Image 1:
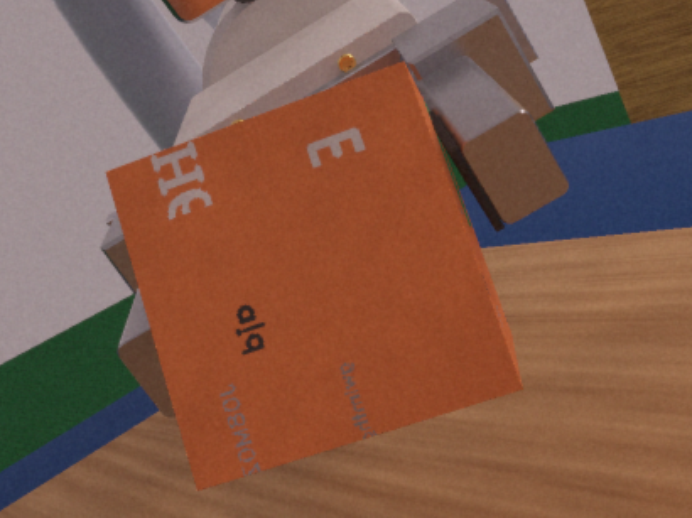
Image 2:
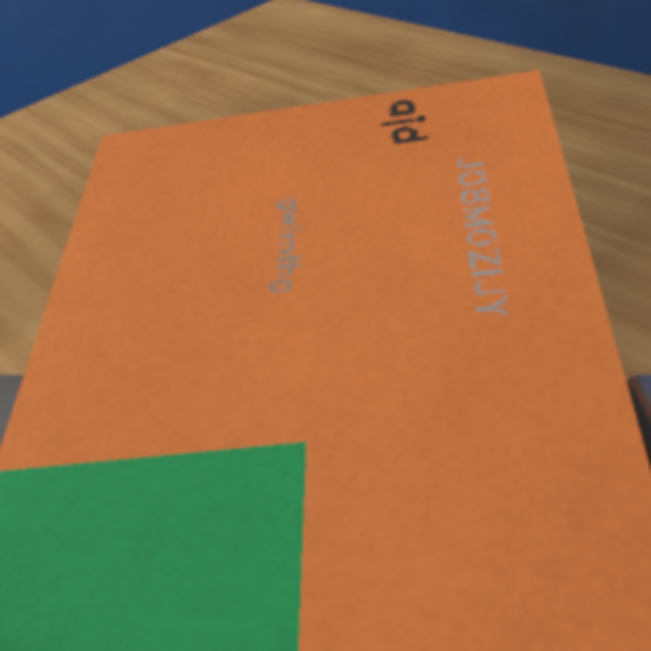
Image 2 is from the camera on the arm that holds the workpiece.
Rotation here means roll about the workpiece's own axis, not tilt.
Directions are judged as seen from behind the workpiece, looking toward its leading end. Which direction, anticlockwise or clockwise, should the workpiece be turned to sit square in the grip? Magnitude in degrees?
11° clockwise
